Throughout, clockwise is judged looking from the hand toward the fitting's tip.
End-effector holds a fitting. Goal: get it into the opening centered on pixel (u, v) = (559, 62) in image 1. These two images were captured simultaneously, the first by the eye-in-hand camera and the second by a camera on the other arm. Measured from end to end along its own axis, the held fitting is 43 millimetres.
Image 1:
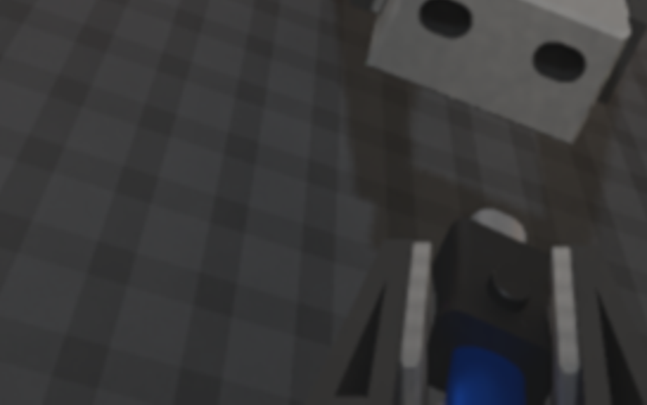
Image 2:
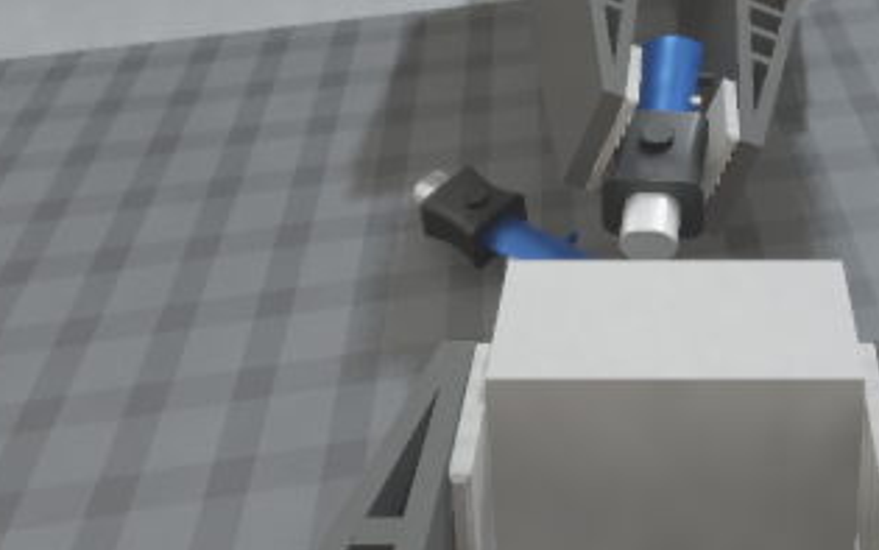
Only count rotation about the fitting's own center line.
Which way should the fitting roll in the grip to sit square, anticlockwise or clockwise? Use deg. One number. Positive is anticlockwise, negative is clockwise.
23
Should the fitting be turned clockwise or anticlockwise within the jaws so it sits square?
anticlockwise
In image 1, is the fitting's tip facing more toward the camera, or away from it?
away
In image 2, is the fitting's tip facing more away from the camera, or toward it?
toward
